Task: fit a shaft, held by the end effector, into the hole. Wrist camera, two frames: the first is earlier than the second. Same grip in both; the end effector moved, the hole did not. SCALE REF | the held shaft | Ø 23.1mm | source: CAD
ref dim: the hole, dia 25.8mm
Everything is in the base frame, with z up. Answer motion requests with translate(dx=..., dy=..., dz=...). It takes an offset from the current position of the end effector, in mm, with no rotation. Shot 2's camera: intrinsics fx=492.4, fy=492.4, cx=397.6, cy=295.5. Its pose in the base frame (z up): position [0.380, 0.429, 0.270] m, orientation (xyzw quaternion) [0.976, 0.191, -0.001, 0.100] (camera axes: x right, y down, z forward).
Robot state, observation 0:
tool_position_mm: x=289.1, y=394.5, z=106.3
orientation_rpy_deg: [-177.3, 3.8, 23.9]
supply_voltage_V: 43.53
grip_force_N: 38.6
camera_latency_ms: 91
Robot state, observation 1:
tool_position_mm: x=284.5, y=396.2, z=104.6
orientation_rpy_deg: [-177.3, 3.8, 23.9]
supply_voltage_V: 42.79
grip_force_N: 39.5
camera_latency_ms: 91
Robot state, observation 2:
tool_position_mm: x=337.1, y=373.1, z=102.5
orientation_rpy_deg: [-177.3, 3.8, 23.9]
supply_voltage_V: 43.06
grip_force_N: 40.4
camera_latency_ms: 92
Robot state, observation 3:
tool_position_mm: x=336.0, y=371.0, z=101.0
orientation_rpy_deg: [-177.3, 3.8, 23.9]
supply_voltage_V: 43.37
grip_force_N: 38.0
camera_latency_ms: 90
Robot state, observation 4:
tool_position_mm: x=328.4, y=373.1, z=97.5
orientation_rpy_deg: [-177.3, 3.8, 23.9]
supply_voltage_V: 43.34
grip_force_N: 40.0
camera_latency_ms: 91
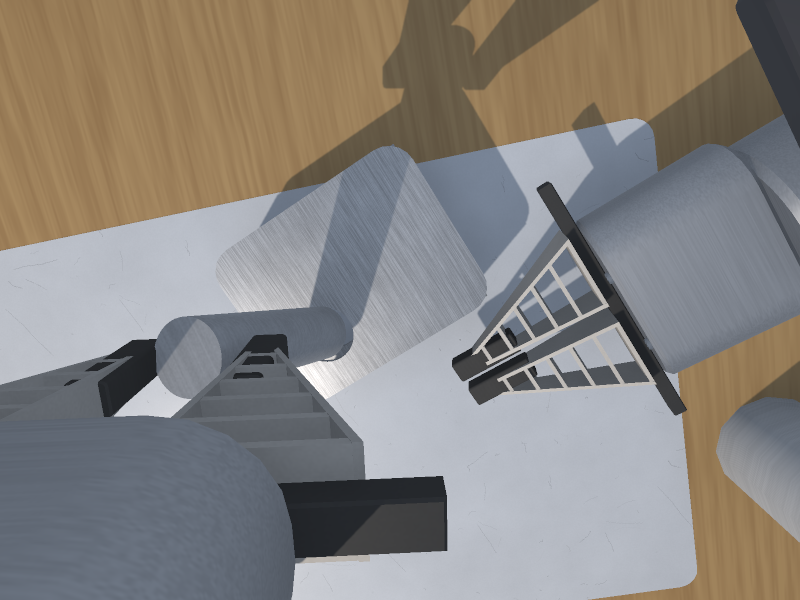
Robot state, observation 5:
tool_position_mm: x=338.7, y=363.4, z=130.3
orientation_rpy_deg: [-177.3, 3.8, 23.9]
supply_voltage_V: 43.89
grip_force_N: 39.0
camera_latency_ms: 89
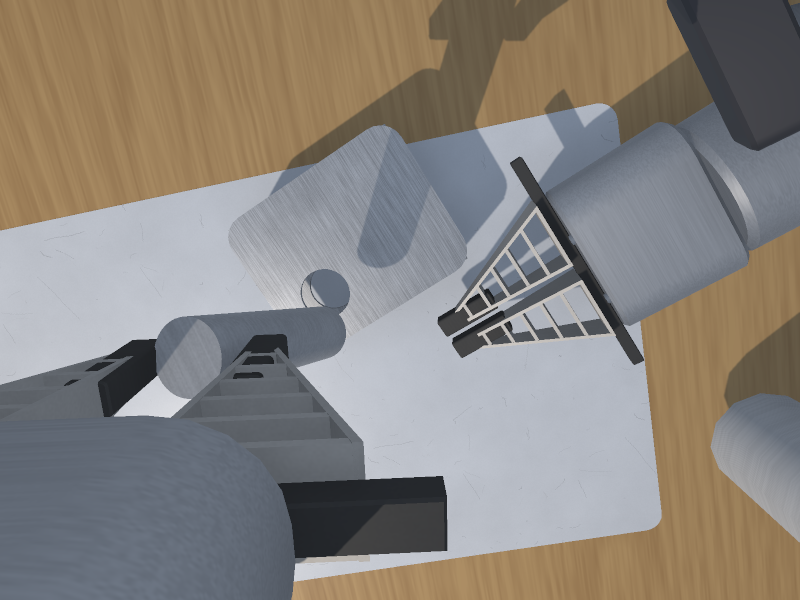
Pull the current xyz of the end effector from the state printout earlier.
x=338.7, y=363.4, z=130.3
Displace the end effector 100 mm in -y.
translate(dx=0.0, dy=-100.0, dz=0.0)
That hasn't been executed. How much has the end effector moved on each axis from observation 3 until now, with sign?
x=2.7, y=-7.6, z=29.3
